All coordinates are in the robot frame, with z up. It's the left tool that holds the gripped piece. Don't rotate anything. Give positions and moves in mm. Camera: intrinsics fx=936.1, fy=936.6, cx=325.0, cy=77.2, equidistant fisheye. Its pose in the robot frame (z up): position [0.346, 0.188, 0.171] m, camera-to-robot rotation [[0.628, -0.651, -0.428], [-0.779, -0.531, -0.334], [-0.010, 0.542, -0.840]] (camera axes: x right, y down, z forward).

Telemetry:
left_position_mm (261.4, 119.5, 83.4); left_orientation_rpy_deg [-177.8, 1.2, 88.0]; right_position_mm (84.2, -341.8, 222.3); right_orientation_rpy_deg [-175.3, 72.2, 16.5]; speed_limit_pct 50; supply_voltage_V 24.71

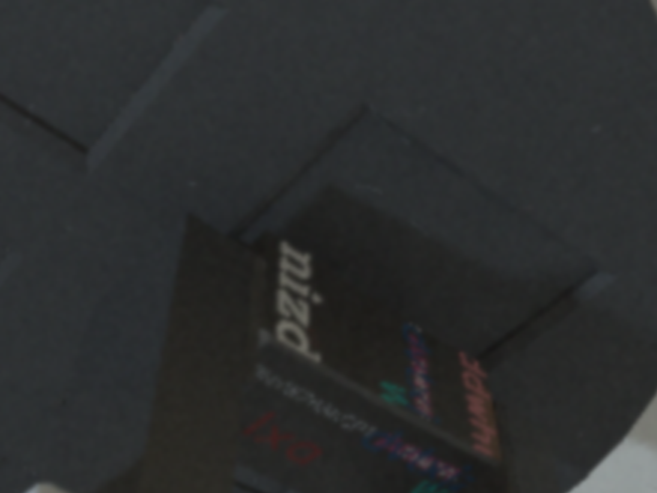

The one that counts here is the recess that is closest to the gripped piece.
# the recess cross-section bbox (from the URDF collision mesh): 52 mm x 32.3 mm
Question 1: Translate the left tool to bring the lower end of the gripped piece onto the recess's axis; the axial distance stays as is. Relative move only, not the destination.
(13.1, -8.0, 0.0)

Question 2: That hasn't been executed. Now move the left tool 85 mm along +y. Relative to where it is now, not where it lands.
(0.0, 85.0, 0.0)
